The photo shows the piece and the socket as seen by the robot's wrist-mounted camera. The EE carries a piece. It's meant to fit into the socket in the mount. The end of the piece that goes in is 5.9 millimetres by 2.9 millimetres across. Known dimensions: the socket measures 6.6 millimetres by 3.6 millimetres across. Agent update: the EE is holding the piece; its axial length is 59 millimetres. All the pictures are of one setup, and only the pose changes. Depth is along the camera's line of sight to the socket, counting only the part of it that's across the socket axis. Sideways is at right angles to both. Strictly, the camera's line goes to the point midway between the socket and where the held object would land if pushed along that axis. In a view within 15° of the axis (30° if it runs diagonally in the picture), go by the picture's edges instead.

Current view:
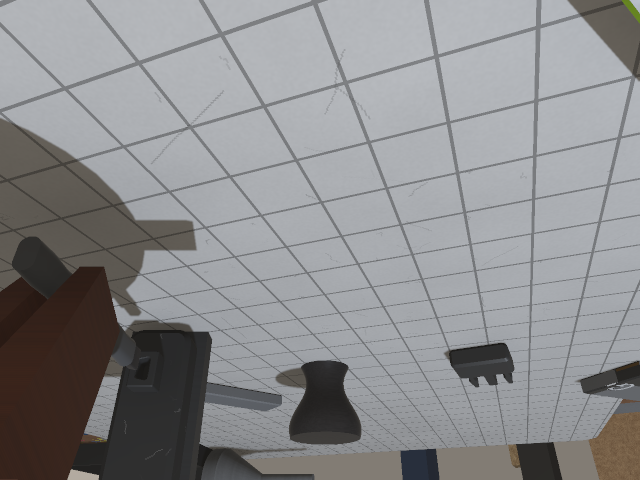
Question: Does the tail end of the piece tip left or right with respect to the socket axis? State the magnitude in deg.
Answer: 0°

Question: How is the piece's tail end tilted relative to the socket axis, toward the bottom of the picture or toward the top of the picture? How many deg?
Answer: 0°

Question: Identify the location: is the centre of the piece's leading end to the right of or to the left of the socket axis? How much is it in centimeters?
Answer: 0.00 cm

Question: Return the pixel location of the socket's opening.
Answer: x=142, y=368

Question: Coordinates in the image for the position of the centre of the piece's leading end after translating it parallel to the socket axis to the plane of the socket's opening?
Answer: x=142, y=368

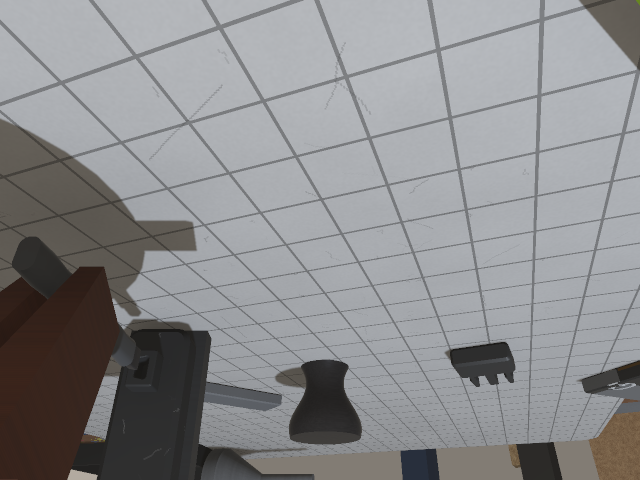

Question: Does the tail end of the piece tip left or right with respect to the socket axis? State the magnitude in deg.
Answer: 0°

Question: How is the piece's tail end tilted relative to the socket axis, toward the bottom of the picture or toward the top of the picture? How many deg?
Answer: 0°

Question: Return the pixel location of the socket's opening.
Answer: x=141, y=367

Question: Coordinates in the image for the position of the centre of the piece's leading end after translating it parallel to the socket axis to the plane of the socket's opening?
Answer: x=141, y=366

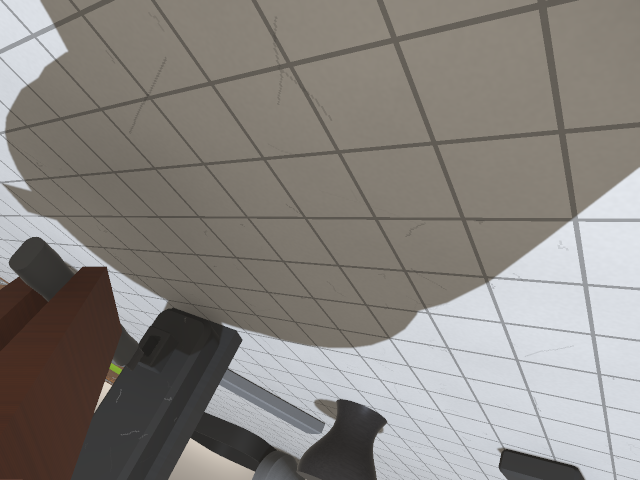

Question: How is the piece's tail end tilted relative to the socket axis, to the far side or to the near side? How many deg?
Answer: Near side, 9°

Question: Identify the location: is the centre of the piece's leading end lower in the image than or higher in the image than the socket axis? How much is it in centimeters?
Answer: Lower, 0.58 cm

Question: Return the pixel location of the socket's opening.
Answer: x=150, y=344

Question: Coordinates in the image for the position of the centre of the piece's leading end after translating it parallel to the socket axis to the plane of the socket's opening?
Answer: x=137, y=362

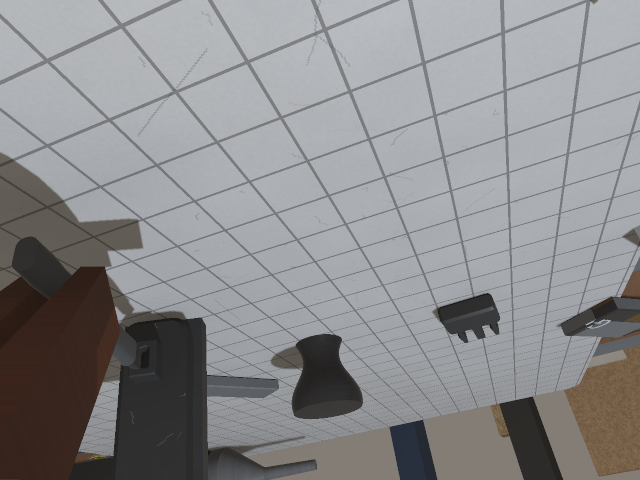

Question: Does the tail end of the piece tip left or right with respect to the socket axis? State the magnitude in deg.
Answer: 0°

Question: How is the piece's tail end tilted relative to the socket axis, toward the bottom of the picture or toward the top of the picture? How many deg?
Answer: 0°

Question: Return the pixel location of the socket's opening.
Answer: x=142, y=357

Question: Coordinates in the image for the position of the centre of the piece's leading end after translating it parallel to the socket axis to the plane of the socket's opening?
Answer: x=141, y=365

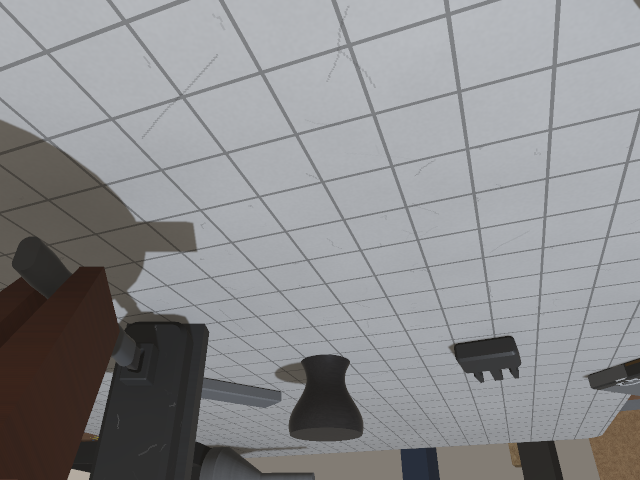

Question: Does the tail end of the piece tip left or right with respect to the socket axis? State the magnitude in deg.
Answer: 0°

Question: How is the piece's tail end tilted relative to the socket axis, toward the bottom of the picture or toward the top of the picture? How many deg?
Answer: 0°

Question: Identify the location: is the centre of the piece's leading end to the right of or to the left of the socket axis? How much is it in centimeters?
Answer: Left, 0.02 cm

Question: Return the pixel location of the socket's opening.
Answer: x=135, y=360

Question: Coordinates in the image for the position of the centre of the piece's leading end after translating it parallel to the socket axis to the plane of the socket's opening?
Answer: x=135, y=360

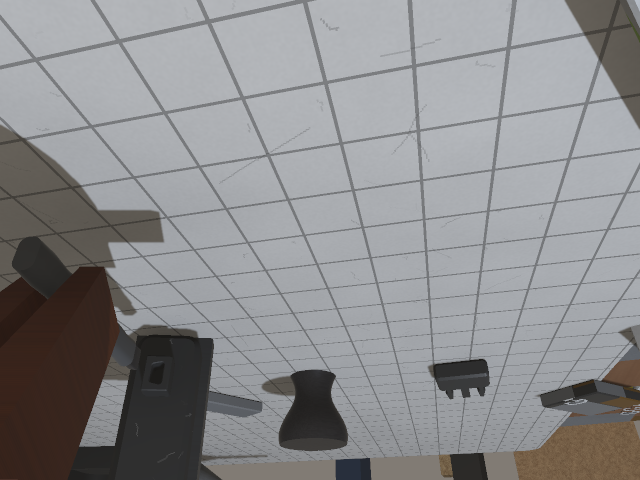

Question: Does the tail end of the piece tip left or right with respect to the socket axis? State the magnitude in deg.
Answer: Left, 7°

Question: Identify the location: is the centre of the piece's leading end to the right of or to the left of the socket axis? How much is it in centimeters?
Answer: Left, 0.37 cm

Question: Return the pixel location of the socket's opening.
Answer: x=156, y=372

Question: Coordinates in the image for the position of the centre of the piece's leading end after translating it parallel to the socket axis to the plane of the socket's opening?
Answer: x=141, y=372

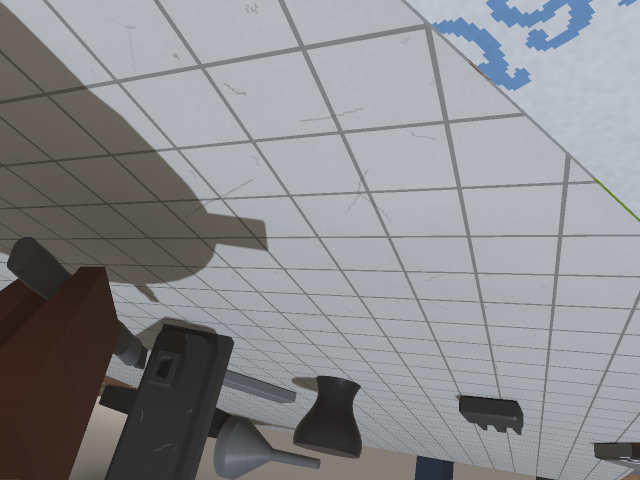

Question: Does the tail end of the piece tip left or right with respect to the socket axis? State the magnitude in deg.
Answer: Left, 2°

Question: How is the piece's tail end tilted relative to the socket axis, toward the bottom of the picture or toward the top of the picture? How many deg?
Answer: Up, 4°

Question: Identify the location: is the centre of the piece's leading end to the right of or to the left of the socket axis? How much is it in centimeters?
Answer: Left, 0.03 cm

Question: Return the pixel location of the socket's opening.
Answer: x=164, y=366

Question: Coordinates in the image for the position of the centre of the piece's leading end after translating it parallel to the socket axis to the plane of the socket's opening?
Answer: x=161, y=374

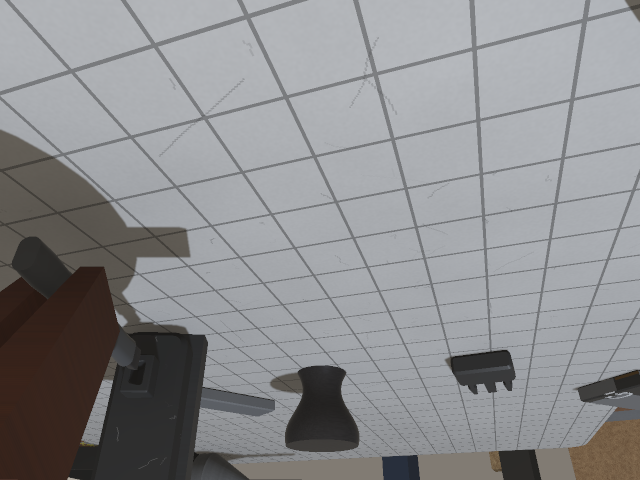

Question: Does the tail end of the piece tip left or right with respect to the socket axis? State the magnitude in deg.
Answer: Left, 2°

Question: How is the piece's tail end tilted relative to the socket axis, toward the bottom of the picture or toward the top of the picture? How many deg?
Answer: 0°

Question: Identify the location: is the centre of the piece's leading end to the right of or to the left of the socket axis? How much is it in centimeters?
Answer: Left, 0.10 cm

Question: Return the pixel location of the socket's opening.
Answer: x=136, y=372

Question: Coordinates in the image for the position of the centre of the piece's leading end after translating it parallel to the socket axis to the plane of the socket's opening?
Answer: x=135, y=361
